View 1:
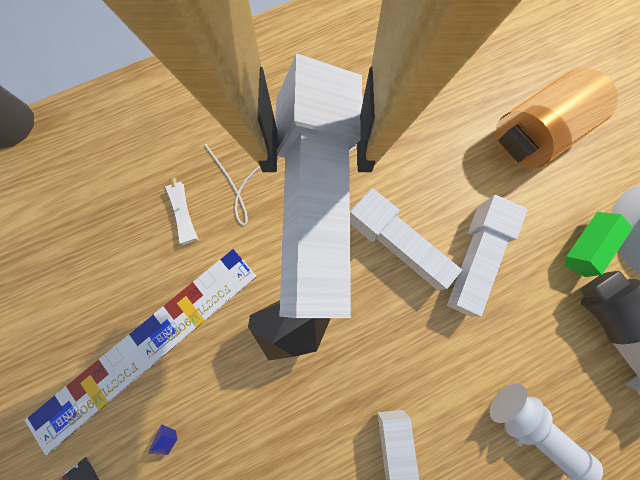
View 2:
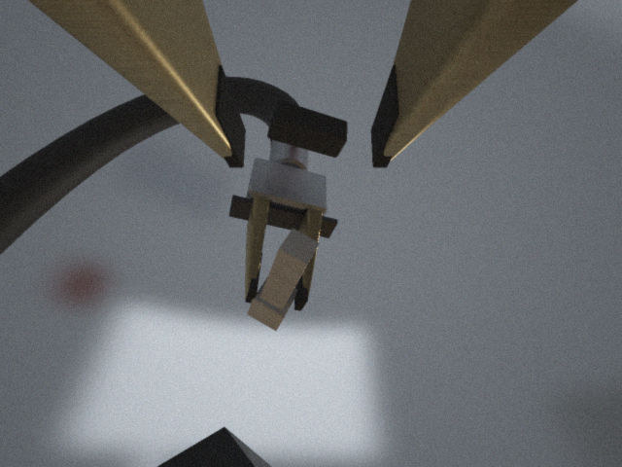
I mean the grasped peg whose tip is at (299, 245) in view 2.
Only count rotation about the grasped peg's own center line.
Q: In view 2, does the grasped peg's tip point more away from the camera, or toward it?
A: Toward
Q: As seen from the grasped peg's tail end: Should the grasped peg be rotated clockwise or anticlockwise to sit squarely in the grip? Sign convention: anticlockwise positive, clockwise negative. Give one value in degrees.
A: -23
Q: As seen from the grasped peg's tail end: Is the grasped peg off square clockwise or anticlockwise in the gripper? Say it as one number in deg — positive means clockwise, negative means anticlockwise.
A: -23
